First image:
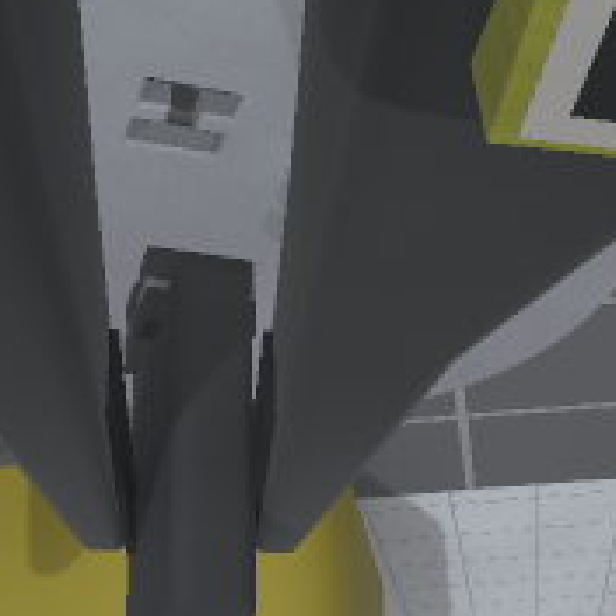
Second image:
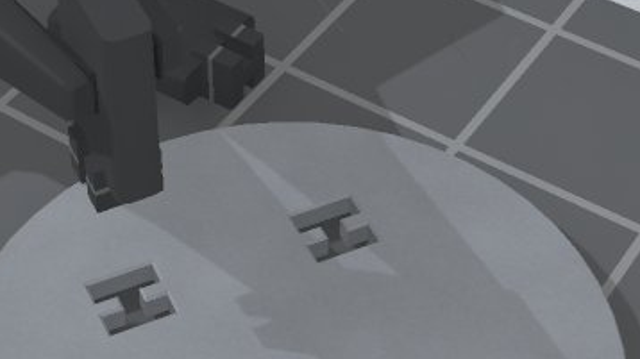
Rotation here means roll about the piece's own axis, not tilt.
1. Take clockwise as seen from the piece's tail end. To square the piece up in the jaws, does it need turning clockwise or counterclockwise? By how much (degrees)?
14° counterclockwise

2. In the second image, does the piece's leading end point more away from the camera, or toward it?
Away

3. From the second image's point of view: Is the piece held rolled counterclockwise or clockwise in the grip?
Clockwise
